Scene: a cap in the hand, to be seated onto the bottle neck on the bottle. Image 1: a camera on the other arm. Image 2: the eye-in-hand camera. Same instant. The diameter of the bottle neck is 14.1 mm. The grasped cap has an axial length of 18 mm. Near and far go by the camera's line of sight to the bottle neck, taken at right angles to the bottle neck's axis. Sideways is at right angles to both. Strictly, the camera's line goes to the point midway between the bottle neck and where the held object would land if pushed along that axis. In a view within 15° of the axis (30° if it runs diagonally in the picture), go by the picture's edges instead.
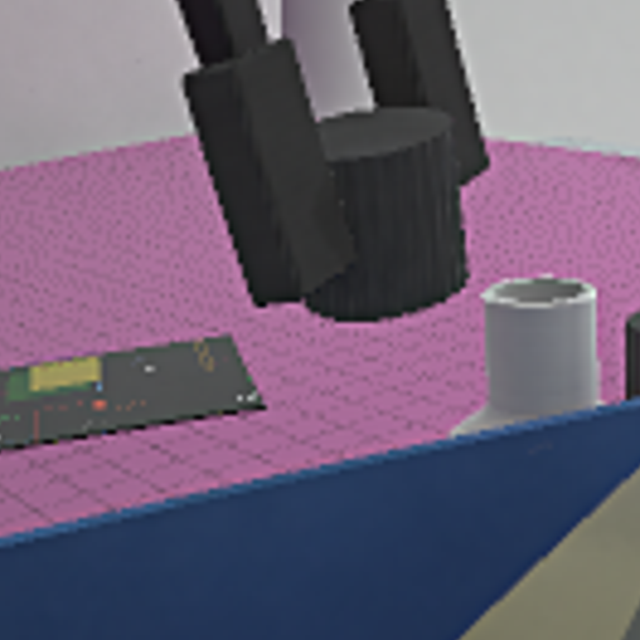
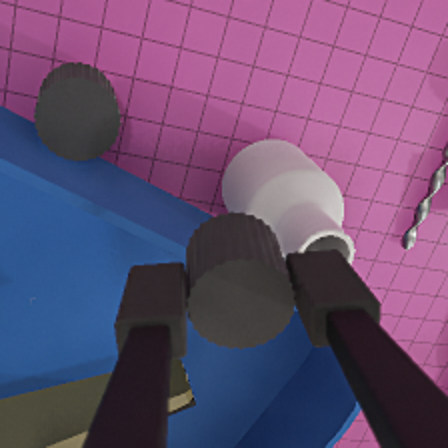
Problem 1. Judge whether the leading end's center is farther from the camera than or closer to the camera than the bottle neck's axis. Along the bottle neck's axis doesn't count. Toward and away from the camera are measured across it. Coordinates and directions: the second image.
closer
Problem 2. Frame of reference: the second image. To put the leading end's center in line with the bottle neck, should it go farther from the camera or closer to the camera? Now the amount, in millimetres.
farther, 17.6 mm
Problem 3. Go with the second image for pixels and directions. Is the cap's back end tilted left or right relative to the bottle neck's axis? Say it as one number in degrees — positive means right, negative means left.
-8
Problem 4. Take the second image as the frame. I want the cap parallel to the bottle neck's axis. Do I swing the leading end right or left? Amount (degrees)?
left, 8°
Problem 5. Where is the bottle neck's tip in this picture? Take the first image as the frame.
(539, 290)
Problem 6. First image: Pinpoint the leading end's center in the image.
(385, 286)
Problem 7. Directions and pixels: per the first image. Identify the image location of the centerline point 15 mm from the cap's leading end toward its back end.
(367, 155)
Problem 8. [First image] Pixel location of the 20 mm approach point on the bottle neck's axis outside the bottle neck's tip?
(537, 127)
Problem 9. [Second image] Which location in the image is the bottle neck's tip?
(325, 258)
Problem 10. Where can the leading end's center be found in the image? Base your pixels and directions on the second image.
(232, 254)
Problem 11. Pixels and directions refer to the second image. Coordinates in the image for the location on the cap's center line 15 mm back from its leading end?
(239, 297)
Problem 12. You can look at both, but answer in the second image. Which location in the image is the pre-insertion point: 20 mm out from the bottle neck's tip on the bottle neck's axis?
(366, 310)
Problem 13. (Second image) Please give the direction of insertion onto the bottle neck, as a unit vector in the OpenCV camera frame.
[-0.20, -0.46, 0.87]
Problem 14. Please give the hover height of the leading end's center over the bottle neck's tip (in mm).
5.2 mm
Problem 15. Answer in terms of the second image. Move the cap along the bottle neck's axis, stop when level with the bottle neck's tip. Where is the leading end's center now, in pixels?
(226, 242)
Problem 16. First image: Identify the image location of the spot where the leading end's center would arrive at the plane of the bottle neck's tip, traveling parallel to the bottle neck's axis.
(388, 332)
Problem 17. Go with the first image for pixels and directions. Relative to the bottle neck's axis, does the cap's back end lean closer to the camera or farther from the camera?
closer
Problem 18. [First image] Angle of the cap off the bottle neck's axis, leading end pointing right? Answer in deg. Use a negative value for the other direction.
5
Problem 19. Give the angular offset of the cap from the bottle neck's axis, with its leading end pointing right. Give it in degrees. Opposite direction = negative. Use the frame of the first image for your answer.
5
